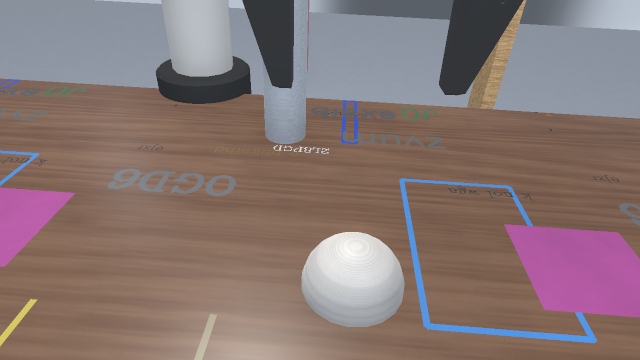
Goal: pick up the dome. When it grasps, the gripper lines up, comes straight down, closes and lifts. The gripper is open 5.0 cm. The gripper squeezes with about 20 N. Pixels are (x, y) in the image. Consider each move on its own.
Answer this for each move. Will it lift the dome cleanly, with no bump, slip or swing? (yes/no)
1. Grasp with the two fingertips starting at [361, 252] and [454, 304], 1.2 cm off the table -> no
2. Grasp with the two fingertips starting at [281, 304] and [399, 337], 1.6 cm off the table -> no
